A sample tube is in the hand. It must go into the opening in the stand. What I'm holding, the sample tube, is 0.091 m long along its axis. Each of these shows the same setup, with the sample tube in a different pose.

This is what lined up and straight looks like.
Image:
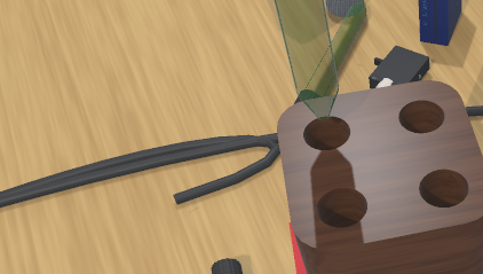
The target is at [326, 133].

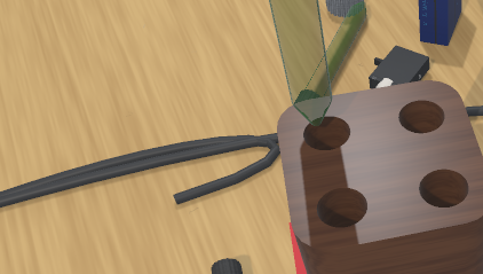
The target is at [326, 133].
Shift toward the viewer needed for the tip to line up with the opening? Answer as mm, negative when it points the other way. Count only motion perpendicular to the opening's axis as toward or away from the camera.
+4
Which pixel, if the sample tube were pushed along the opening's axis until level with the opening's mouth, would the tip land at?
[316, 123]

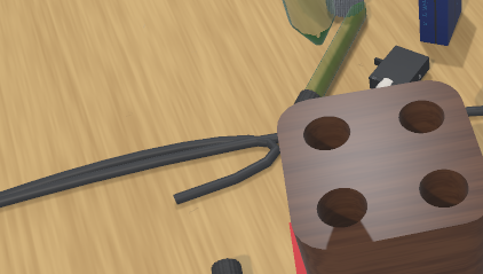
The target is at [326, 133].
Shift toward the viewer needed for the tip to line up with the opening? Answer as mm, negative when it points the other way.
0
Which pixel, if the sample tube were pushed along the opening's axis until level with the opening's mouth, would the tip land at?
[335, 130]

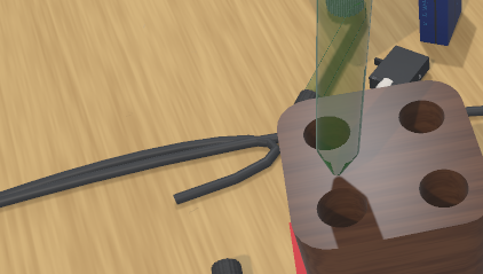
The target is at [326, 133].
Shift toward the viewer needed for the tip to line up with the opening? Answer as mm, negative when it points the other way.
-15
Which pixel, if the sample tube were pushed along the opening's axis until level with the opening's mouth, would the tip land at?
[337, 175]

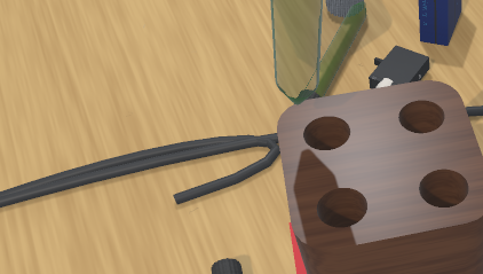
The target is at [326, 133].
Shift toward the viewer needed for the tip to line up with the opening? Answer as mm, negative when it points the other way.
+3
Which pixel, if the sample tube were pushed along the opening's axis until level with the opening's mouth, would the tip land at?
[304, 128]

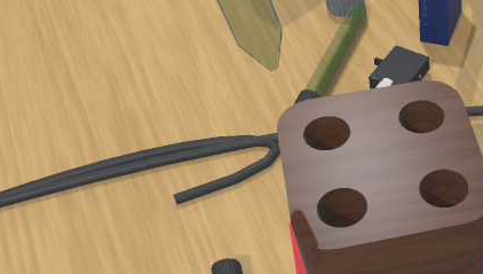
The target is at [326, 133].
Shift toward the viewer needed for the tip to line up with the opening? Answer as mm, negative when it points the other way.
-2
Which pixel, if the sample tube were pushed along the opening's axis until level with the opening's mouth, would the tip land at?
[294, 144]

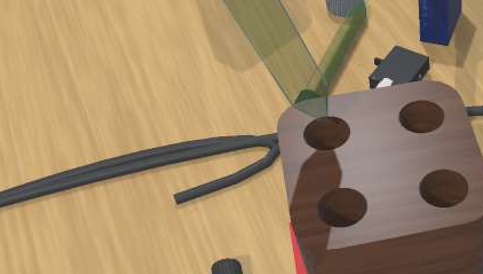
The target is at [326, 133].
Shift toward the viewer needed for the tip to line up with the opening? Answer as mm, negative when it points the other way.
0
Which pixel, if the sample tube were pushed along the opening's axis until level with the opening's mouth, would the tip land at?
[326, 132]

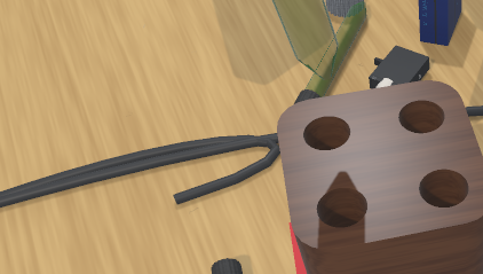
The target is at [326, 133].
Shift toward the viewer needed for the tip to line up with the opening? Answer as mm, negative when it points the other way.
+1
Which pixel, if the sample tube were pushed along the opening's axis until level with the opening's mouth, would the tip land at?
[336, 129]
